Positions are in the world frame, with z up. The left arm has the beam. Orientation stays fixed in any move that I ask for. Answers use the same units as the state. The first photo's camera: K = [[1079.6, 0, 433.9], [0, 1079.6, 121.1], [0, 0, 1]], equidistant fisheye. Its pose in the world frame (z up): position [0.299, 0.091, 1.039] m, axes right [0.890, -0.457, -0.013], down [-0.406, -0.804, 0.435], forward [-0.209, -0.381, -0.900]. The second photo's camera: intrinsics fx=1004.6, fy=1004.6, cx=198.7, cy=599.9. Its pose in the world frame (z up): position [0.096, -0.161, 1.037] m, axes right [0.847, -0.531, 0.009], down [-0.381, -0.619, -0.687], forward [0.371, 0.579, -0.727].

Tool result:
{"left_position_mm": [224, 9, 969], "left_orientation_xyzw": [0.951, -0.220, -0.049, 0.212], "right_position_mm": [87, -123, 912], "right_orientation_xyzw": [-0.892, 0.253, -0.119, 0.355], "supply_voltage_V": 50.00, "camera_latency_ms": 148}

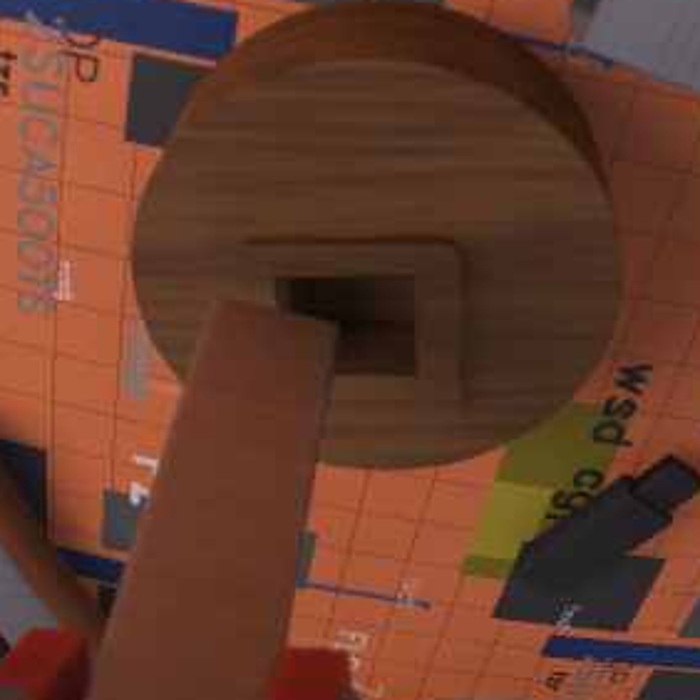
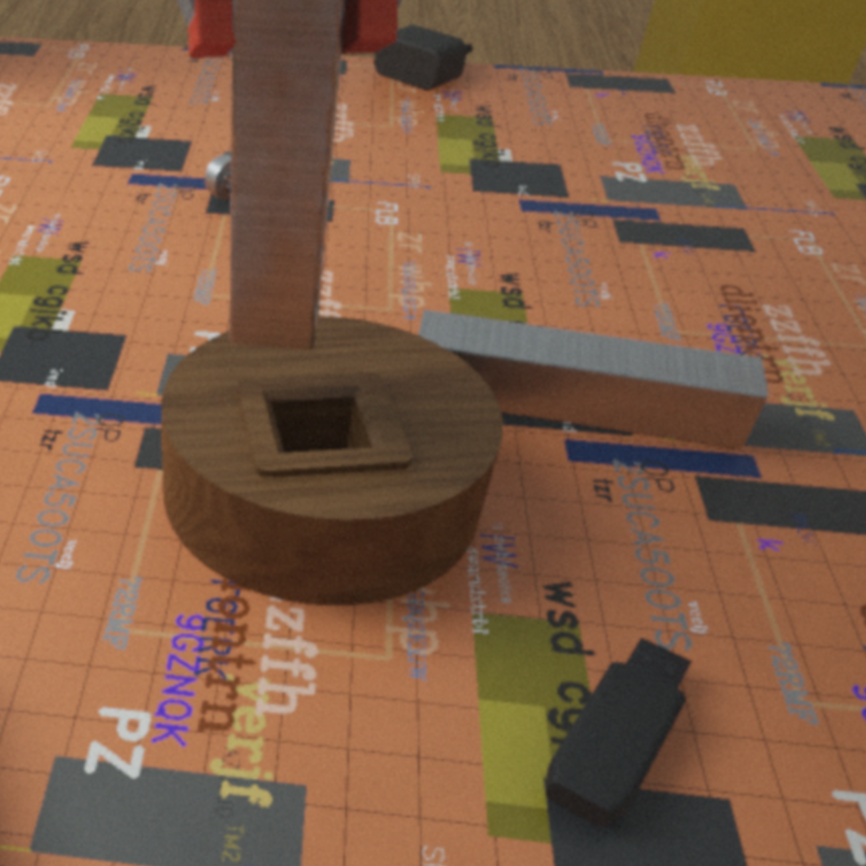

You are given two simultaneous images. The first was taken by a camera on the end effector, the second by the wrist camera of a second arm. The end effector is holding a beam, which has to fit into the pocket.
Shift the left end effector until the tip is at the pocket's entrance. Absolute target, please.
[229, -6, 948]
